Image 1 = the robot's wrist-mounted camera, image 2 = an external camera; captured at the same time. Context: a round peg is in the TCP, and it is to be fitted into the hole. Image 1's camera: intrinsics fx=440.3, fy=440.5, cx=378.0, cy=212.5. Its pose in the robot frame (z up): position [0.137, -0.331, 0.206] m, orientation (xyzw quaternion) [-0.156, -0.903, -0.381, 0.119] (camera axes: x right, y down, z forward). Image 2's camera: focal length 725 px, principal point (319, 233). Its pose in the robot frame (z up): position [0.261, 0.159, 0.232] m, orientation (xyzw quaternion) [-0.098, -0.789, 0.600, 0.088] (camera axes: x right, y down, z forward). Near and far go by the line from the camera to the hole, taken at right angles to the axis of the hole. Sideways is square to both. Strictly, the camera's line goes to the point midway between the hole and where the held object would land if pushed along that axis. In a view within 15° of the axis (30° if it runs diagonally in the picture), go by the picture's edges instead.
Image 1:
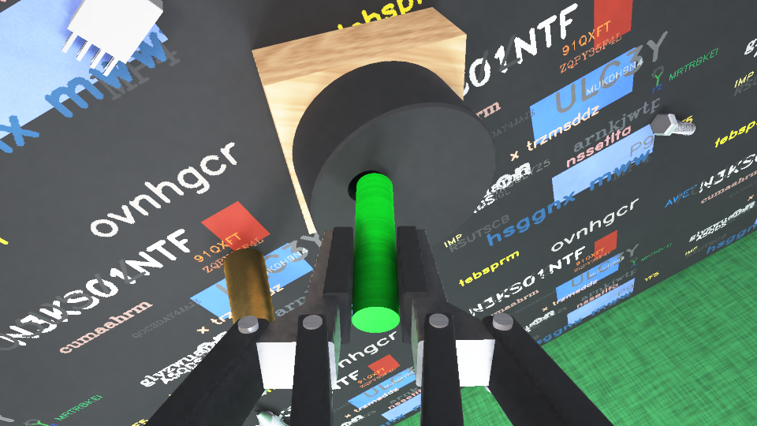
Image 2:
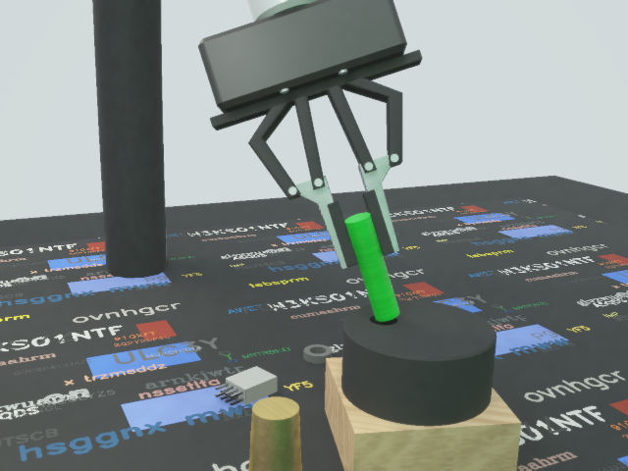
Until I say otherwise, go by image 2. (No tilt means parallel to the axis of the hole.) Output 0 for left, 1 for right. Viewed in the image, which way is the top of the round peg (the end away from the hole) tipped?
0
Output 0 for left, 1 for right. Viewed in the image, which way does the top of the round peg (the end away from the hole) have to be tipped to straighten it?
1
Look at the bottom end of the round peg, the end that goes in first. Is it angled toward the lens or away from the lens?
away
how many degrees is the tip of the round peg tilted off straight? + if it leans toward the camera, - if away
-4°
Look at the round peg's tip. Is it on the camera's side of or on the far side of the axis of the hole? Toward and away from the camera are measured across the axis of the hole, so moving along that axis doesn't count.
Far side
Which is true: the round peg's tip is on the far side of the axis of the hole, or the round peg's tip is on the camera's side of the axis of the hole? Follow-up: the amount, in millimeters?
Far side, 1 mm
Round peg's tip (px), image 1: (374, 187)
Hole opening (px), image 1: (366, 186)
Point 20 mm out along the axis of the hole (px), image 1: (383, 218)
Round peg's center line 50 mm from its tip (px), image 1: (375, 289)
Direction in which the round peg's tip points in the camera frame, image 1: [-0.01, -0.70, 0.71]
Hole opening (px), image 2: (383, 319)
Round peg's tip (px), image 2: (387, 315)
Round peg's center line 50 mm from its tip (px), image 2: (363, 236)
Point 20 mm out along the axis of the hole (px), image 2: (385, 287)
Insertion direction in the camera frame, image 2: [-0.02, 0.96, 0.26]
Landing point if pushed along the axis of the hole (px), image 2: (387, 319)
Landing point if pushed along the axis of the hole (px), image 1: (372, 183)
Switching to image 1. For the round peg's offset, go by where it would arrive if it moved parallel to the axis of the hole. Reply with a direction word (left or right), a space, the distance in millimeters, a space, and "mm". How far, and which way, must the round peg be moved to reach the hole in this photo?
left 3 mm
